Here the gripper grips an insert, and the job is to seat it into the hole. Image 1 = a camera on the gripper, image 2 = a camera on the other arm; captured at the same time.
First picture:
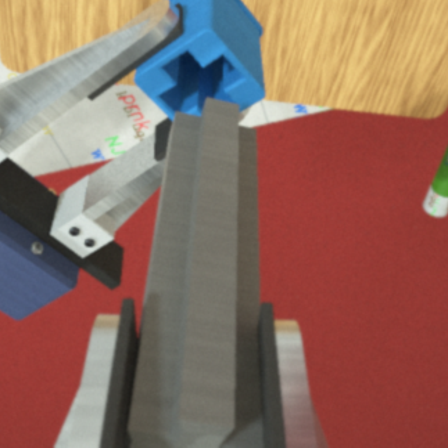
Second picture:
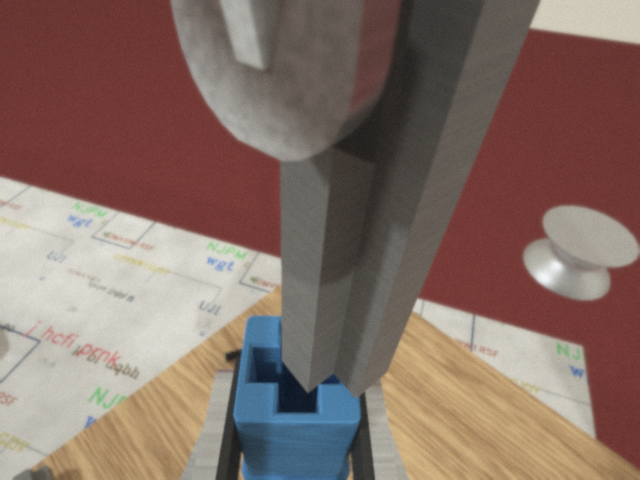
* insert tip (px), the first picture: (212,129)
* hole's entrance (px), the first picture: (200,88)
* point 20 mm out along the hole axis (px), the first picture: (198,129)
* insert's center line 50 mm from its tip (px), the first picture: (202,271)
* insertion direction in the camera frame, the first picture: [0.03, -0.61, 0.79]
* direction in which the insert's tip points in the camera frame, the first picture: [0.06, -0.64, 0.76]
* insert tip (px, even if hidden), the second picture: (335,348)
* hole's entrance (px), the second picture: (298,363)
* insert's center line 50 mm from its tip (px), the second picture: (366,184)
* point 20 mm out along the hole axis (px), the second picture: (299,317)
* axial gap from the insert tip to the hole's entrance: 9.9 mm
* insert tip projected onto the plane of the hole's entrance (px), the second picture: (332,369)
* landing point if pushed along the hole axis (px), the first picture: (213,109)

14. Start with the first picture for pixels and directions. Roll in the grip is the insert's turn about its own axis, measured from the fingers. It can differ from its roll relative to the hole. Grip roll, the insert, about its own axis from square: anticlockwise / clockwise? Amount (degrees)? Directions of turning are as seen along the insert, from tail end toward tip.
clockwise, 12°

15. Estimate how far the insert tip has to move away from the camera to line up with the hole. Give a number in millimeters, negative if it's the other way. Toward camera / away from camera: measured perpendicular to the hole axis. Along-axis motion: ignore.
-7.6

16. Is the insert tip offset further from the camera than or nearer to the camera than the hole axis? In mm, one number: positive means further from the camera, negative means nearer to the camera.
7.6

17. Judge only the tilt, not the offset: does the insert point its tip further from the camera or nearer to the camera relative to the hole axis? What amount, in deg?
nearer, 3°

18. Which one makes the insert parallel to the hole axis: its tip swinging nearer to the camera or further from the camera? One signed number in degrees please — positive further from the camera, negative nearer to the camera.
3

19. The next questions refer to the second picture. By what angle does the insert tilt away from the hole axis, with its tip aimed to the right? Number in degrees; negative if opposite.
-1
